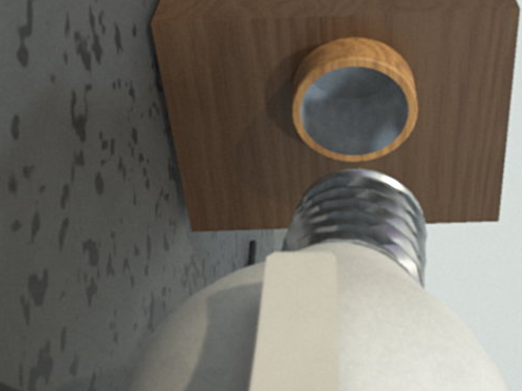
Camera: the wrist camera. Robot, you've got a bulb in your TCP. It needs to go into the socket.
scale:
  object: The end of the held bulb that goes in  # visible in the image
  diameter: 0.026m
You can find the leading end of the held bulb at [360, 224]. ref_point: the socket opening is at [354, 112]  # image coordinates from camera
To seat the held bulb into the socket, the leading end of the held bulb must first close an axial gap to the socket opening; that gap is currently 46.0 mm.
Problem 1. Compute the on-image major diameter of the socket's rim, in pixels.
108 px

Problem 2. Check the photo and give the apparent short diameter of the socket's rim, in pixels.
89 px

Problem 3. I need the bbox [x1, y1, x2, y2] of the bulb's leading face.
[300, 170, 421, 275]

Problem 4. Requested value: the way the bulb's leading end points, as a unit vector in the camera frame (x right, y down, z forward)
[0.13, -0.40, 0.91]

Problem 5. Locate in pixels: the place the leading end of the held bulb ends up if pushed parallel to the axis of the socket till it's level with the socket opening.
[354, 93]

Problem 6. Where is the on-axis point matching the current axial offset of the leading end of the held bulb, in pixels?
[360, 246]

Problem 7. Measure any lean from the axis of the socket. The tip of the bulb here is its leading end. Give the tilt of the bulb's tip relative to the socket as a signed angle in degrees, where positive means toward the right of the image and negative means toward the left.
+7°

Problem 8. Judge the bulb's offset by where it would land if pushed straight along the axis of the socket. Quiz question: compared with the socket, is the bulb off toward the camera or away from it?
Toward it

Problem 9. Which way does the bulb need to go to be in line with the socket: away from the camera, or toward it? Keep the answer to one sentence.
It needs to go away from the camera.

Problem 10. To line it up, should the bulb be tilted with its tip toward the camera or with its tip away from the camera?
Tilt it 11° with its tip toward the camera.

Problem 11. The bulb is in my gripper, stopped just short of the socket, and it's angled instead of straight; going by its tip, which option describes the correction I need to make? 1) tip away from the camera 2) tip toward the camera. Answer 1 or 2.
2
